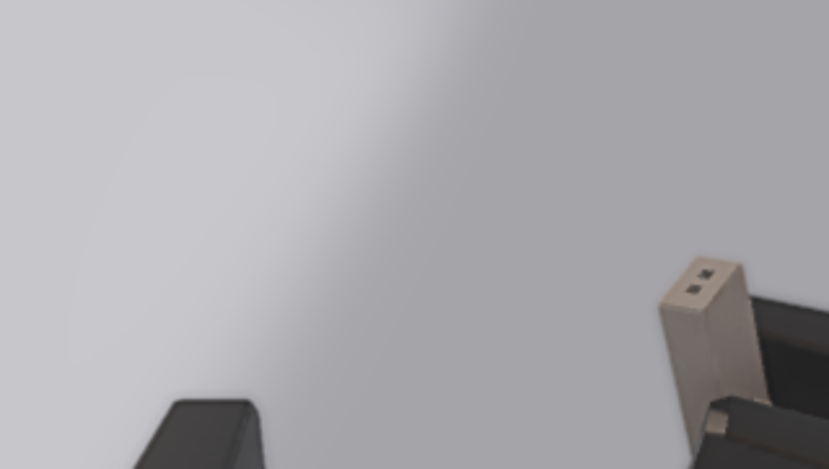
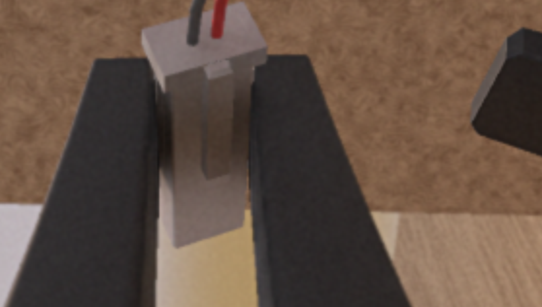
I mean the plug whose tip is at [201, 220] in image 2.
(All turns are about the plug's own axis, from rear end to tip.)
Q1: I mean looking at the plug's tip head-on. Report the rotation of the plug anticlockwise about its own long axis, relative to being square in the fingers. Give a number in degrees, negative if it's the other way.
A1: -20
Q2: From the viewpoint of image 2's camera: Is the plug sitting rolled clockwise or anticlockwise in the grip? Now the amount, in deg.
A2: anticlockwise, 20°
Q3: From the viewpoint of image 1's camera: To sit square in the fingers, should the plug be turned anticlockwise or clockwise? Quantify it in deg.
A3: anticlockwise, 20°
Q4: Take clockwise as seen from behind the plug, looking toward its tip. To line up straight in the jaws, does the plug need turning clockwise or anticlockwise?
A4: clockwise
